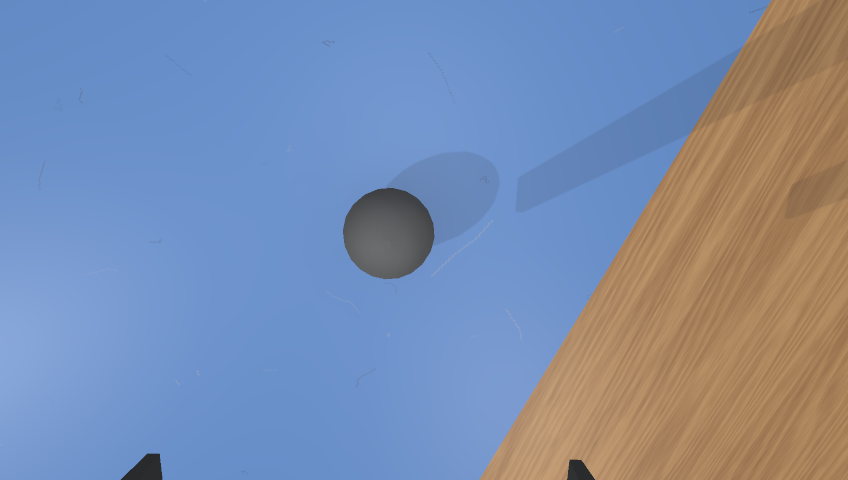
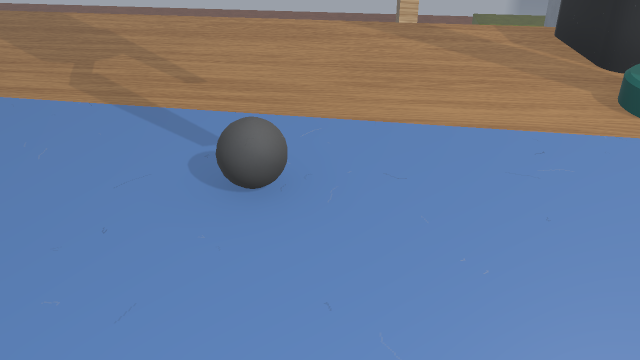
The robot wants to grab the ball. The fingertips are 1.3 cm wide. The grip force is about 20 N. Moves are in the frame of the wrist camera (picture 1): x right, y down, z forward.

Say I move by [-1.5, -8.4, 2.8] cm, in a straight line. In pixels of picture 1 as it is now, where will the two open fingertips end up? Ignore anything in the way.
[161, 154] and [492, 163]

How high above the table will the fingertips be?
4.8 cm

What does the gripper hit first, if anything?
Nothing
